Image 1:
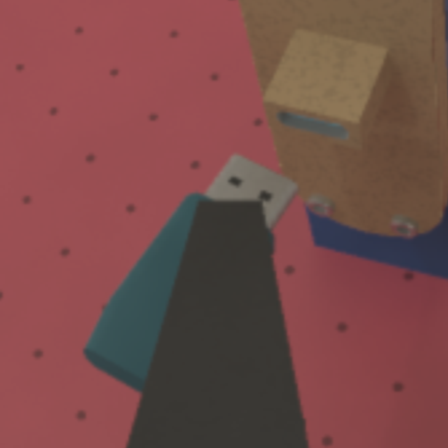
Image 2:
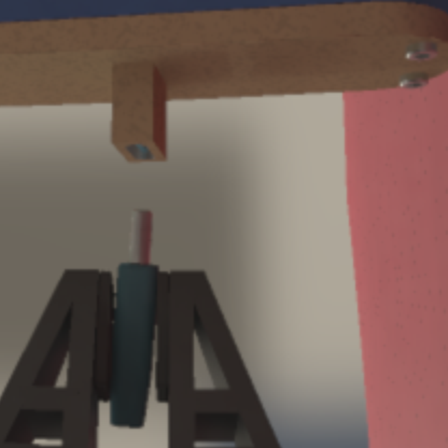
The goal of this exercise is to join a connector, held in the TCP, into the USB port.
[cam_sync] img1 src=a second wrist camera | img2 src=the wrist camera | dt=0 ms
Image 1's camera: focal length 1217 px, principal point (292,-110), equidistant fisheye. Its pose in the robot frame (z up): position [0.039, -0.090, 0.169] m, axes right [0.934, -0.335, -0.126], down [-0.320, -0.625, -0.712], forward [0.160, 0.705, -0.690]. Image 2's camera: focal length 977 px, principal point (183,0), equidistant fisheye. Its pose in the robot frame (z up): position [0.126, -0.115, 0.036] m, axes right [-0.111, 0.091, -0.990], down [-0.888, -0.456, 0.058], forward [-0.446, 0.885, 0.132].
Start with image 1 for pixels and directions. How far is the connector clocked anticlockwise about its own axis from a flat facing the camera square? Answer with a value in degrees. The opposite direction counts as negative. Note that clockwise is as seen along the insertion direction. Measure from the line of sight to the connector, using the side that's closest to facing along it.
17
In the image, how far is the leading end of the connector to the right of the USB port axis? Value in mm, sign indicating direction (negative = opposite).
-2.5
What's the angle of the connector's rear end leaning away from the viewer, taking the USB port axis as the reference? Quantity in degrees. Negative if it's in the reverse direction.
-2
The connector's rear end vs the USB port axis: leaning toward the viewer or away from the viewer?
Toward
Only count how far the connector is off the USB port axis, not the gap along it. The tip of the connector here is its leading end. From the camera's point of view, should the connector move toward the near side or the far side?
Toward the near side.
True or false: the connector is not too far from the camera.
False
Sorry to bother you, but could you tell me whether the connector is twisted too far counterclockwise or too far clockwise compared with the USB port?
Clockwise
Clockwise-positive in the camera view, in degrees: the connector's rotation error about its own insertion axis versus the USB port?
8°
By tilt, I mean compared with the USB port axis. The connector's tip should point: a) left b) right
a
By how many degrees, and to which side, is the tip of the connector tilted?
9° to the right
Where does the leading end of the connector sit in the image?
(265,172)
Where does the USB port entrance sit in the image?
(312,125)
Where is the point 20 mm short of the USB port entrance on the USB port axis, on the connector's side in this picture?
(243,280)
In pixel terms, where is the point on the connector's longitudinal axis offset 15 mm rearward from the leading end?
(192,278)
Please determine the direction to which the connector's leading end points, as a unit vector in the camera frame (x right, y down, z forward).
[0.48, -0.59, 0.65]
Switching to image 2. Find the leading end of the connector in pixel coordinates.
(143,210)
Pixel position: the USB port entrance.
(140,152)
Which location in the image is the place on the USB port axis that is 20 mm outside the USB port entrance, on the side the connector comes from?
(139,307)
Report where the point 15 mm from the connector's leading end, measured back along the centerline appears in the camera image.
(135,325)
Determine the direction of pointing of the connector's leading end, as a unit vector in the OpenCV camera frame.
[0.07, -0.97, 0.24]
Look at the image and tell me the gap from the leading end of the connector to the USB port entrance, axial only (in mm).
7.2
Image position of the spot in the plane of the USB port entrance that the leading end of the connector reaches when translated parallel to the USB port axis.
(143,157)
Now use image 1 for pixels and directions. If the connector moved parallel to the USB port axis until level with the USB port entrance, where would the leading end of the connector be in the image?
(290,119)
